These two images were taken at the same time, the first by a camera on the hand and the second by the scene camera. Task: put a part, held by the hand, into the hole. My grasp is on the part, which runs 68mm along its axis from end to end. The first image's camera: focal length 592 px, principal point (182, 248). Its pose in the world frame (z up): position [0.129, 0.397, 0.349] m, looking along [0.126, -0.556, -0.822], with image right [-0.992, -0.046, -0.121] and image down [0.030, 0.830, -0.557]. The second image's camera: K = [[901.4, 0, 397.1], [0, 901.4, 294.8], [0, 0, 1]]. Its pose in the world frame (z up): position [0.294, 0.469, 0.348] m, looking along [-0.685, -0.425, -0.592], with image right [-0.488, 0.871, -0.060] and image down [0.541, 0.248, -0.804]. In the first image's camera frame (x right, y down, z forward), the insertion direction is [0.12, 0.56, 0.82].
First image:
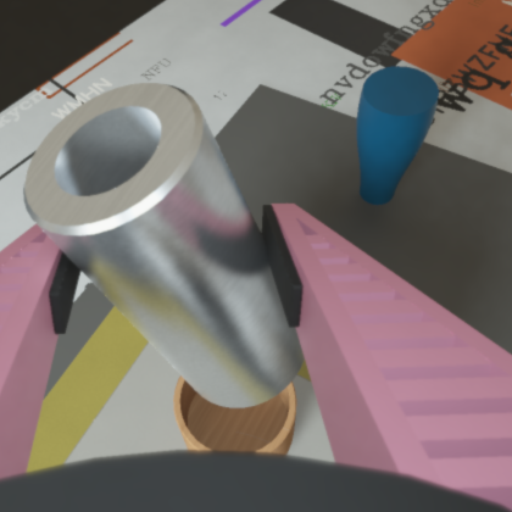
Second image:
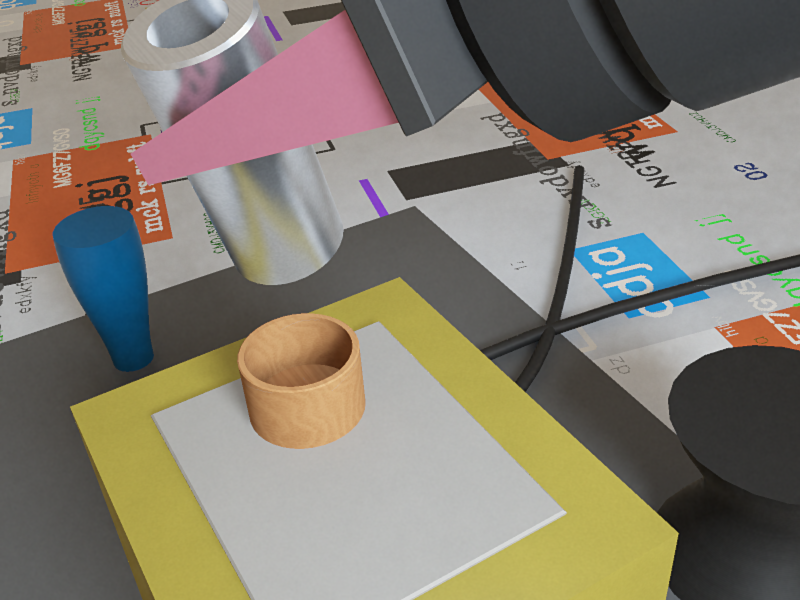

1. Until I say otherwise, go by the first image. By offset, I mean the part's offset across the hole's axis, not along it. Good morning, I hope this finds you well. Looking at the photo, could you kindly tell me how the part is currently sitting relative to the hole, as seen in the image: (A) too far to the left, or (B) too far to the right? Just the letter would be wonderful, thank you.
B
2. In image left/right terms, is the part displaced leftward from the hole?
No
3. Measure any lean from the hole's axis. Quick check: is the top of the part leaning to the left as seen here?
Yes.
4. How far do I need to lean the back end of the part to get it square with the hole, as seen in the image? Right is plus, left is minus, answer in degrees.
15.3°
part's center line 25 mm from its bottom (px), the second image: (256, 172)
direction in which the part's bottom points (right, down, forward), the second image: [0.22, 0.64, 0.74]
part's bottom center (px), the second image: (287, 240)
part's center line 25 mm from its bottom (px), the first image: (205, 291)
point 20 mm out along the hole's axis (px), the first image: (230, 372)
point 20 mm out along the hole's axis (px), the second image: (289, 294)
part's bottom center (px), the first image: (242, 344)
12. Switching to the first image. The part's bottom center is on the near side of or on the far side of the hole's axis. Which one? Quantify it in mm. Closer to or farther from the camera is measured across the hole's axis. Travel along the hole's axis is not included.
0.4 mm to the far side
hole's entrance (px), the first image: (234, 399)
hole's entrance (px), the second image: (298, 350)
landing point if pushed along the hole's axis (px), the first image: (247, 396)
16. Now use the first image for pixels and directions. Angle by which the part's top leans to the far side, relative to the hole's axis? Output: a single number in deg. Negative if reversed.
+3.8
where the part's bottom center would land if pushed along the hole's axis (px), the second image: (303, 341)
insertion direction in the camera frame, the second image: [0.06, 0.80, 0.59]
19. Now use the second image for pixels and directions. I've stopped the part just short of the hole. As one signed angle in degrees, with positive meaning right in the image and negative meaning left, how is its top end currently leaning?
-11.6°
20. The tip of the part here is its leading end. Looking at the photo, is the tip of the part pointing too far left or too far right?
It's pointing too far right.
